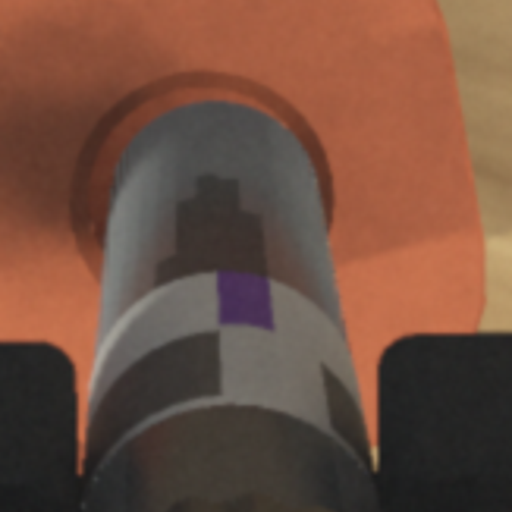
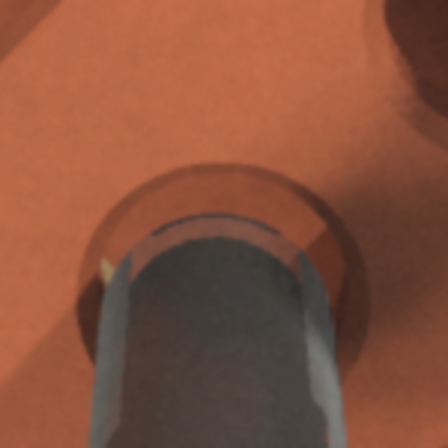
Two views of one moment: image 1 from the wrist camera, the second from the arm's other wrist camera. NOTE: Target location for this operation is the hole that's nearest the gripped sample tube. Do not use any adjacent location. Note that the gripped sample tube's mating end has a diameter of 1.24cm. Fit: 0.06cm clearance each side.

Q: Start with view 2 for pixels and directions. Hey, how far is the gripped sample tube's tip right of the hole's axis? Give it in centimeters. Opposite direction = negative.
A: -0.03
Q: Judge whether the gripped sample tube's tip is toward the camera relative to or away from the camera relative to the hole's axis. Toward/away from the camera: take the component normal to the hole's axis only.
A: away
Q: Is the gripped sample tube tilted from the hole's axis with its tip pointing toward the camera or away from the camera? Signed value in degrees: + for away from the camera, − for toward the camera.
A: 5
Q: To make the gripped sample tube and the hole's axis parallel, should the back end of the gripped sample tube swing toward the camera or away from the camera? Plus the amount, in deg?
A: away, 5°
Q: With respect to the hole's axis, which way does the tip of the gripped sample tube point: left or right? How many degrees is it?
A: 0°
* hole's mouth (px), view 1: (202, 202)
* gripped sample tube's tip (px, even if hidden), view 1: (214, 198)
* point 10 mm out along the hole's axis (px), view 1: (214, 236)
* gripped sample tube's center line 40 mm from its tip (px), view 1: (225, 429)
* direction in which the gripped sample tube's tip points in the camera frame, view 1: [0.00, -0.30, 0.95]
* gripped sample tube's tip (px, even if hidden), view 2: (216, 320)
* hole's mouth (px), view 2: (222, 302)
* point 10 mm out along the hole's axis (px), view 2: (222, 406)
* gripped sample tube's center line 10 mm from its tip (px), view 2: (217, 408)
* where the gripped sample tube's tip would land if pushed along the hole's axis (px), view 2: (216, 314)
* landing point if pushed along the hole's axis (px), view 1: (213, 196)
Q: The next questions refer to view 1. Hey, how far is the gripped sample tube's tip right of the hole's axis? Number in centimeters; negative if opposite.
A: 0.07
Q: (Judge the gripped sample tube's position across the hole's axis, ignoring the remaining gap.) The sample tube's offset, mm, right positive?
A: 0.7 mm
